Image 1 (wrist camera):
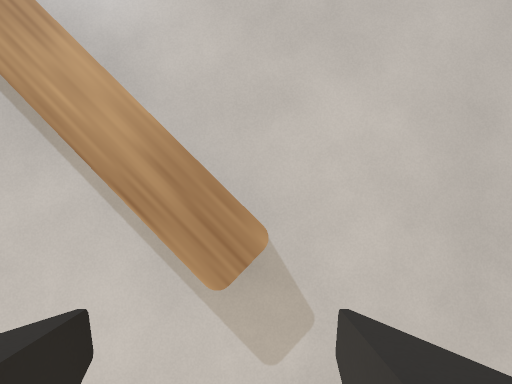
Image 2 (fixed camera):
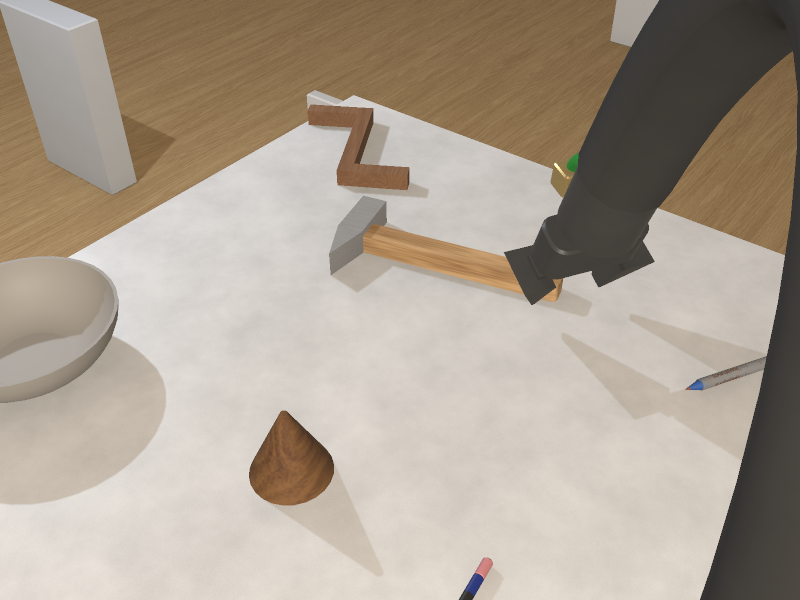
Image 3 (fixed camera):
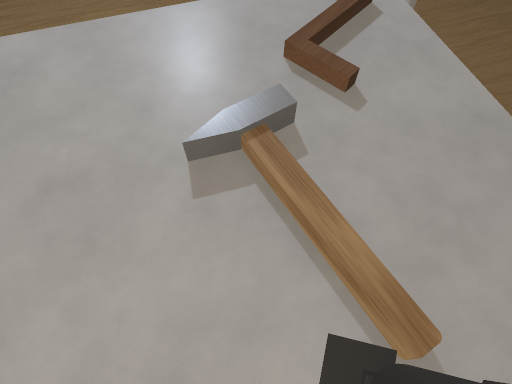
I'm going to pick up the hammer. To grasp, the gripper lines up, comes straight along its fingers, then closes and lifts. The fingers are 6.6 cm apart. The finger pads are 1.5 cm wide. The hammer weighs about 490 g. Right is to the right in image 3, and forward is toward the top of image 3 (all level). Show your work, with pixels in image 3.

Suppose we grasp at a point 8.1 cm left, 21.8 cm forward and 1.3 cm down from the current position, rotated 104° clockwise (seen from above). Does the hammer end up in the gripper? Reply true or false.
Open fingertips: [249, 128] and [282, 81]
Their height above the table: 1.0 cm
Way in: a finger hits the hammer at [236, 111].
Answer: false
